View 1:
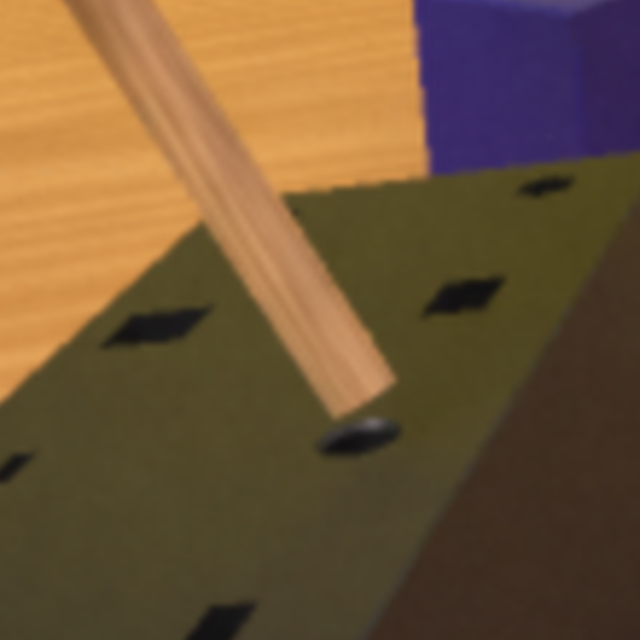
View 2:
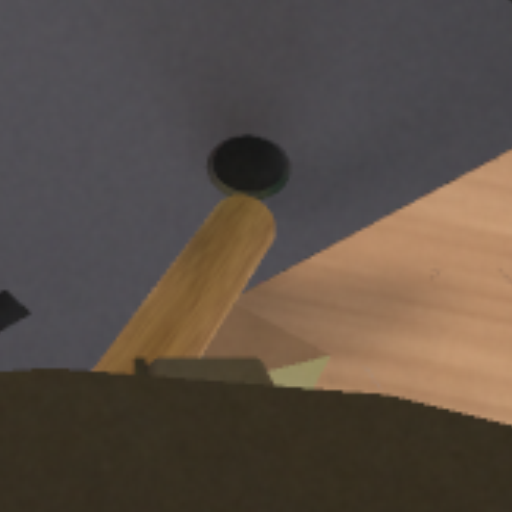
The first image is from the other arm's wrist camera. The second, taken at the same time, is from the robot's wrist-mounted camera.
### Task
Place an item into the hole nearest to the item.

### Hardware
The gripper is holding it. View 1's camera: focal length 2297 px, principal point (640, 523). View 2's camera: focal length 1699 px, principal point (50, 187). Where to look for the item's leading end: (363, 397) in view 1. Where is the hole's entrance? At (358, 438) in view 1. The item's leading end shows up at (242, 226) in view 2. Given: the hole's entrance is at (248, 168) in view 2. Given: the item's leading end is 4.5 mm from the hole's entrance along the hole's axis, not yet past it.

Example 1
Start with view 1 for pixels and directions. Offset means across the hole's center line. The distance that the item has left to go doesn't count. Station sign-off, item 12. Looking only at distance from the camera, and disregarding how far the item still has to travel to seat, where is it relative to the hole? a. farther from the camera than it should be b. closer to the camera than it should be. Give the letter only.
b

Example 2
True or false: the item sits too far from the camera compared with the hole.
False

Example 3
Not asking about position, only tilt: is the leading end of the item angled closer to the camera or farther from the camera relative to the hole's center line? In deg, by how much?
closer, 12°

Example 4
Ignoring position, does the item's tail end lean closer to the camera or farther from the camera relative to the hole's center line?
farther

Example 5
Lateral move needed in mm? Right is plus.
-1 mm
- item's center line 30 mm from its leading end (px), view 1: (158, 78)
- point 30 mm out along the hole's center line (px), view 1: (270, 91)
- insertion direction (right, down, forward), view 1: [0.18, 0.89, 0.42]
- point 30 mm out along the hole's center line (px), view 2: (229, 406)
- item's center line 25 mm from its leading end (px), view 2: (167, 336)
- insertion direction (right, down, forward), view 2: [0.14, -0.63, 0.77]
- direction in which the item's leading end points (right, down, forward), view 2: [0.33, -0.32, 0.89]
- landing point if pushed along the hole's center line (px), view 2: (245, 195)
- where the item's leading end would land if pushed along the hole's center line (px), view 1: (376, 447)
